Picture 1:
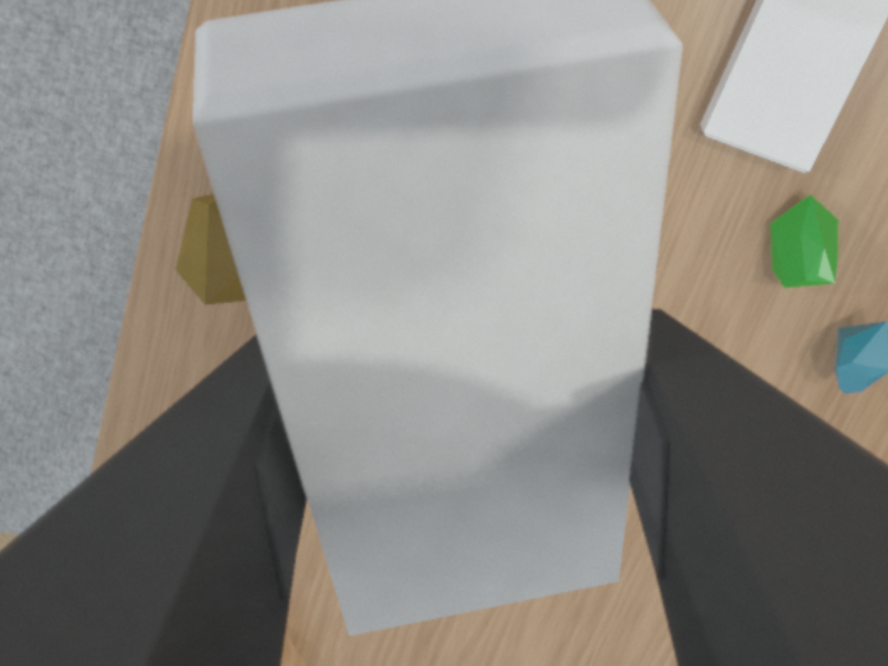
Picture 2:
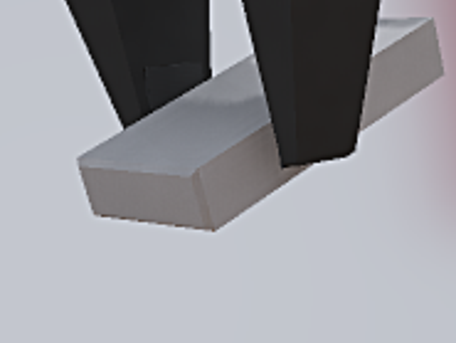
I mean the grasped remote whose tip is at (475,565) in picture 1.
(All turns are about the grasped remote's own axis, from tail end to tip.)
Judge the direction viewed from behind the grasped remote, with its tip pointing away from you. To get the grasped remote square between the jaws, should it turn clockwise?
Yes
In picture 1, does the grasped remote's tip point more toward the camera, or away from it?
Away
